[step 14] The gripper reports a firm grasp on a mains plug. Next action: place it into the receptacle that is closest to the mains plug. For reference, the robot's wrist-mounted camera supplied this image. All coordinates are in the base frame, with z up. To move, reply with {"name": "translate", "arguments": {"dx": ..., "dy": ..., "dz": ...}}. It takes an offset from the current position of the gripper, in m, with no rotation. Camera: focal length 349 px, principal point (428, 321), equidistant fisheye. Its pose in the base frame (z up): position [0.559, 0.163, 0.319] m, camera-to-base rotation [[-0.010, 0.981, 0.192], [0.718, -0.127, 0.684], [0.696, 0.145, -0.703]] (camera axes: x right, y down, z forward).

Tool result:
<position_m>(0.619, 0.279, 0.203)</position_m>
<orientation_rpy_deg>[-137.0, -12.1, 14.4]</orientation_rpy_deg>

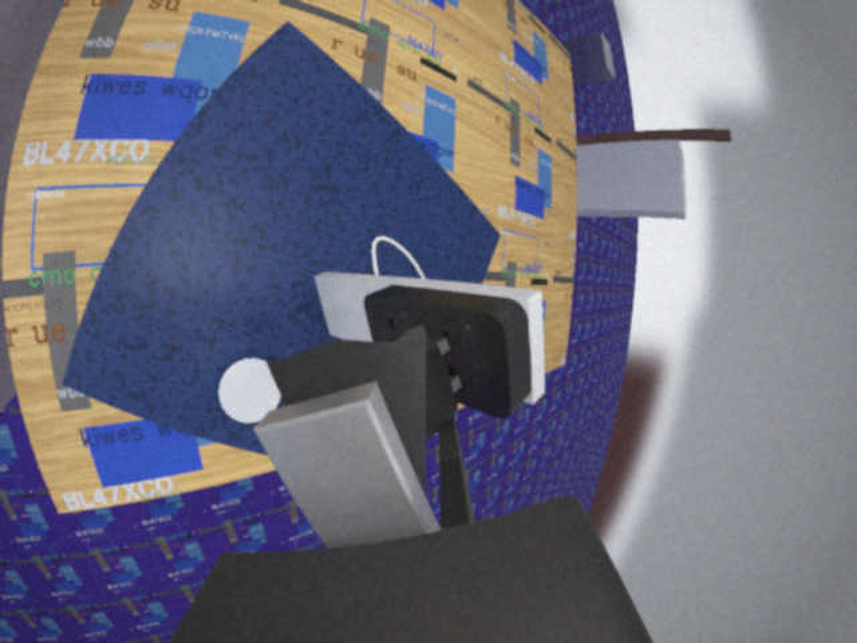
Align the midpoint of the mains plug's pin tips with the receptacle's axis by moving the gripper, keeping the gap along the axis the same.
{"name": "translate", "arguments": {"dx": 0.000, "dy": 0.000, "dz": -0.008}}
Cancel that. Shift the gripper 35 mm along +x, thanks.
{"name": "translate", "arguments": {"dx": 0.035, "dy": 0.000, "dz": 0.000}}
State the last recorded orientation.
[-137.0, -12.1, 14.4]
